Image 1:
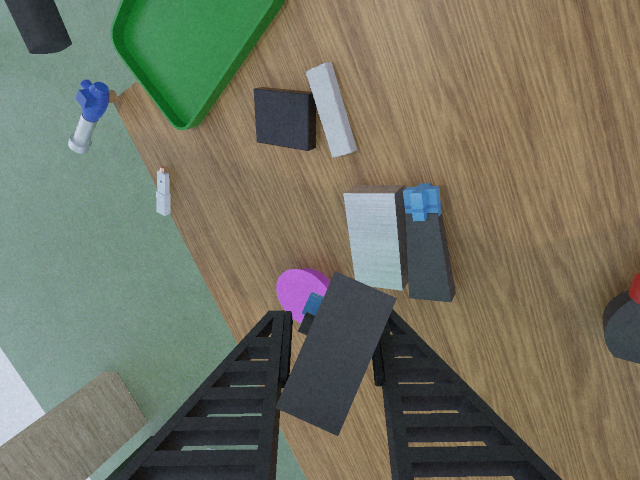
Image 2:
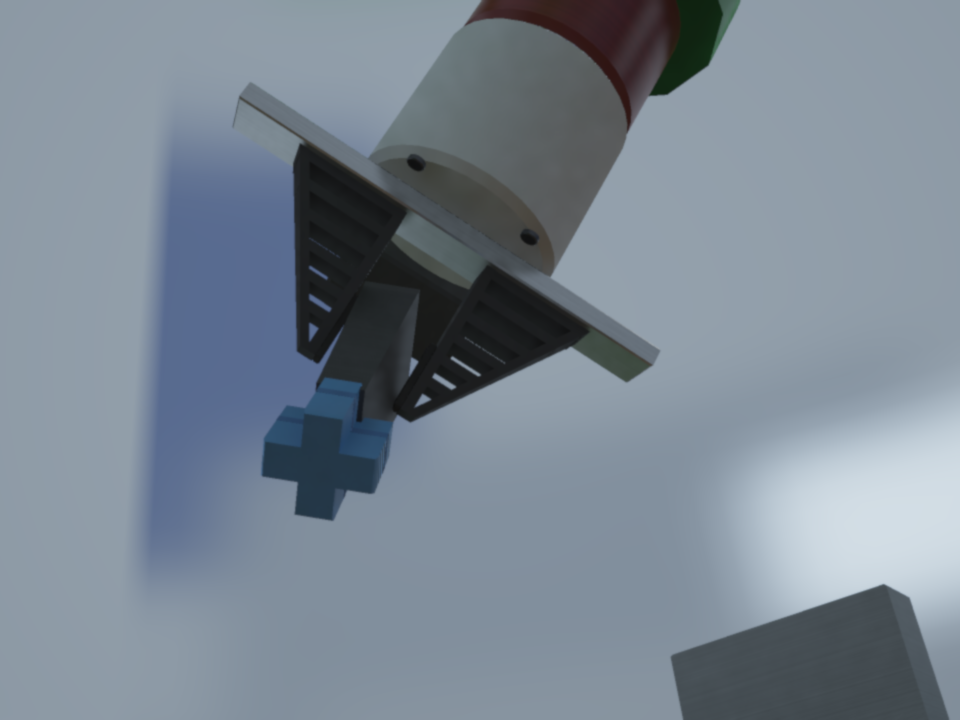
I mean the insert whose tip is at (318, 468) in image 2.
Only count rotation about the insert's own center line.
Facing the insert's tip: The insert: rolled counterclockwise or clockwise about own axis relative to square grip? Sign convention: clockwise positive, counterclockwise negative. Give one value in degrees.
-24.8

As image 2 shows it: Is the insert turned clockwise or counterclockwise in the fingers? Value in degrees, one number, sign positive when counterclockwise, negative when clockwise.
24.8

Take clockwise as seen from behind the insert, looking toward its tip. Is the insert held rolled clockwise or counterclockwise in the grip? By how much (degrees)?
Clockwise, 24.8°

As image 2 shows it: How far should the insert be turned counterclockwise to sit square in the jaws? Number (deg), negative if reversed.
-24.8
